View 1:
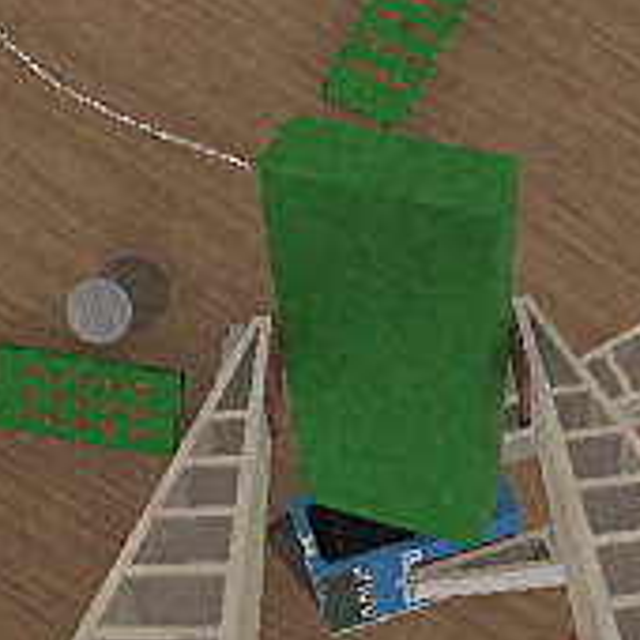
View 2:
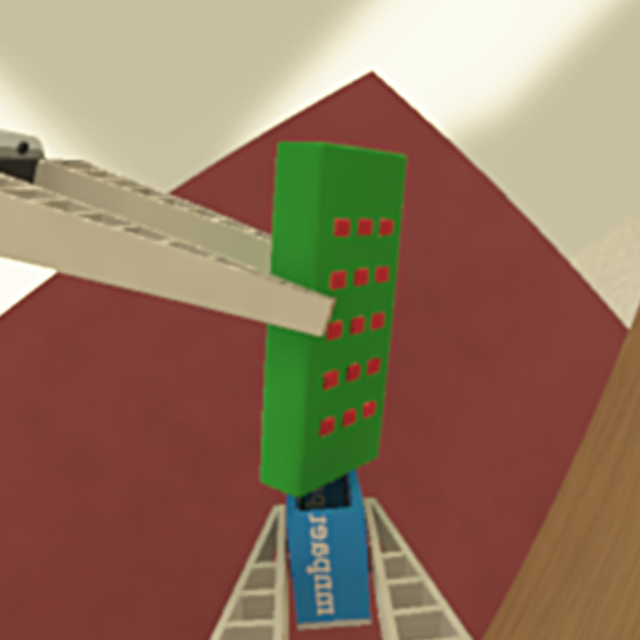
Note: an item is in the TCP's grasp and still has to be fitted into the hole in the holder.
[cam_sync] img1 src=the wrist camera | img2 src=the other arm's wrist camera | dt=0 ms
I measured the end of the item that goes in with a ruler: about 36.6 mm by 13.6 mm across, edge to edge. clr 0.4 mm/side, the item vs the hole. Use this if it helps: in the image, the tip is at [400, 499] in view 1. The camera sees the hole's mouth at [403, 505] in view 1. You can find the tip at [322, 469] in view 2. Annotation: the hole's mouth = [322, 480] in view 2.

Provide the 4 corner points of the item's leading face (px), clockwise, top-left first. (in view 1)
[329, 452], [496, 498], [477, 548], [305, 498]
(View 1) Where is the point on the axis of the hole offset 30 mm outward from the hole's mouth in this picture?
[397, 432]
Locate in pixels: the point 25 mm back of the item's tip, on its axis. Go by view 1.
[397, 420]
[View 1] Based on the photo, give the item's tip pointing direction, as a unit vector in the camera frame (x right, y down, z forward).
[0.04, 0.82, 0.57]
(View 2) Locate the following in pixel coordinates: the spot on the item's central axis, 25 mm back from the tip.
[329, 381]
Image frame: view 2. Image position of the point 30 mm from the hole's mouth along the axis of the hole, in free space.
[314, 372]
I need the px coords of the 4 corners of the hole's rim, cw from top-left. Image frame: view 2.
[296, 458], [344, 454], [354, 507], [295, 512]
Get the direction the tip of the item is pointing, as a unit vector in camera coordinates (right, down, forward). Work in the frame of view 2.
[-0.07, 0.95, 0.31]
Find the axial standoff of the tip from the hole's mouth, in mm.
3.1 mm
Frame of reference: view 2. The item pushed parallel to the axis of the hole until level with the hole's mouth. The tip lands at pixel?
[322, 480]
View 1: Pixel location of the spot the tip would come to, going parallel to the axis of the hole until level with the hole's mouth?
[401, 506]
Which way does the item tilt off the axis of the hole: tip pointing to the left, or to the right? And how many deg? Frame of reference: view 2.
left, 8.2 degrees
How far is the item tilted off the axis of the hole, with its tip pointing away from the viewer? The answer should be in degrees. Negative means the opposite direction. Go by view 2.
+3.8
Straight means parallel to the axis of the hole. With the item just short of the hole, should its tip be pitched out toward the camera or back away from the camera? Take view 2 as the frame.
Out toward the camera
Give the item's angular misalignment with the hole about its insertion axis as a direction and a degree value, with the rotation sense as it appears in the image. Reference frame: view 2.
clockwise 40.0 deg
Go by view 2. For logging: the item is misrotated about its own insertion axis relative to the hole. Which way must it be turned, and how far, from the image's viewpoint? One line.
counterclockwise 40.0 degrees
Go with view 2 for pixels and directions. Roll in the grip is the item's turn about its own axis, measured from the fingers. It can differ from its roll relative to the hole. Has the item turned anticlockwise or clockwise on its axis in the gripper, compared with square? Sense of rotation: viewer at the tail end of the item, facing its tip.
clockwise
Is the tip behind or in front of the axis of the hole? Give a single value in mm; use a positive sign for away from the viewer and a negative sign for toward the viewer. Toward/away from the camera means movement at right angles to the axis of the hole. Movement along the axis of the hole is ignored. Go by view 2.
+0.4
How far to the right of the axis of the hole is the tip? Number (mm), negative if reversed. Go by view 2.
+0.1
